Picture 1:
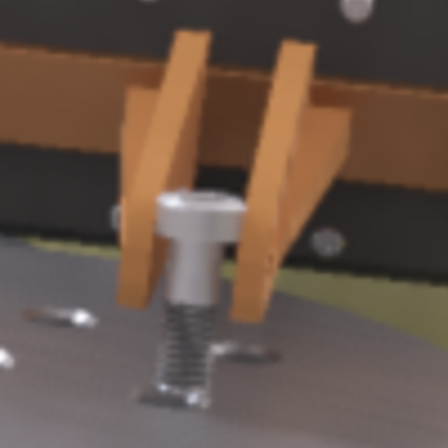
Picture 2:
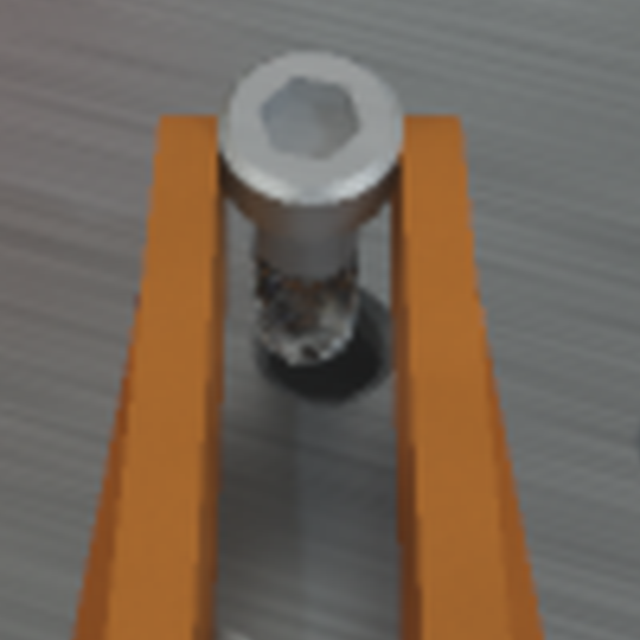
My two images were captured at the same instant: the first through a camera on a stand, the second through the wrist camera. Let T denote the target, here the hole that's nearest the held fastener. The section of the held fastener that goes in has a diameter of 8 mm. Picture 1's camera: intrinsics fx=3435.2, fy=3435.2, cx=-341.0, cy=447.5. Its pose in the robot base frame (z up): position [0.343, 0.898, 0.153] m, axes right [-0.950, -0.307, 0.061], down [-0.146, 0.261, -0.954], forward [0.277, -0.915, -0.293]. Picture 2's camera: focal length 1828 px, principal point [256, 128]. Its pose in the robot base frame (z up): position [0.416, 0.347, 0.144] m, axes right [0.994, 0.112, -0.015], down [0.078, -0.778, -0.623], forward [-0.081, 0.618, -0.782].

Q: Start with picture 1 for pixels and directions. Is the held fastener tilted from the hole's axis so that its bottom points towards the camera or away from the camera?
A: towards

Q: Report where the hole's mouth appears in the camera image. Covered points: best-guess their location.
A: [169, 397]

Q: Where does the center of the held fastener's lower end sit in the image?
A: [181, 388]

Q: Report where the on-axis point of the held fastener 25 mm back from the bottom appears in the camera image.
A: [200, 215]

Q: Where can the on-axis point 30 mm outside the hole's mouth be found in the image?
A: [191, 193]

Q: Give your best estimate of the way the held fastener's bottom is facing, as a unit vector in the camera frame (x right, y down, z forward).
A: [-0.07, 0.97, 0.23]

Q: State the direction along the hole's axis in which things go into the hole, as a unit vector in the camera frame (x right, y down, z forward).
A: [-0.06, 0.95, 0.29]

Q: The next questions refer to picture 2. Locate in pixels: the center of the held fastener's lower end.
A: [304, 320]

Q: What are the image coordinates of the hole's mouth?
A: [325, 341]

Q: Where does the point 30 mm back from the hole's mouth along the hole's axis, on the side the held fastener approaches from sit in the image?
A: [332, 99]

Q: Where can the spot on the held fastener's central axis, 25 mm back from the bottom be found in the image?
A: [309, 139]

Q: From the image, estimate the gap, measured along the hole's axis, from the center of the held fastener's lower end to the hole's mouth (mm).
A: 1.8 mm

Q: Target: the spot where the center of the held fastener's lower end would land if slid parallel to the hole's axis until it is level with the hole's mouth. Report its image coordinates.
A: [304, 332]

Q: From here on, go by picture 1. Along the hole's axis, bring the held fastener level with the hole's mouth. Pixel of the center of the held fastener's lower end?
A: [180, 400]

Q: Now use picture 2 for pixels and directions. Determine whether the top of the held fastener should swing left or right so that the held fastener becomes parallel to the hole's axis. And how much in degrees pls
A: 0°

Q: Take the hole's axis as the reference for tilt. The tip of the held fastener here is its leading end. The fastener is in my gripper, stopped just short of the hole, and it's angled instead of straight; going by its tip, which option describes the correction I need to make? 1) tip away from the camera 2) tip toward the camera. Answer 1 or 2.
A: 2

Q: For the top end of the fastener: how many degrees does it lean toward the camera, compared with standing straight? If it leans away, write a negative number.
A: +4°
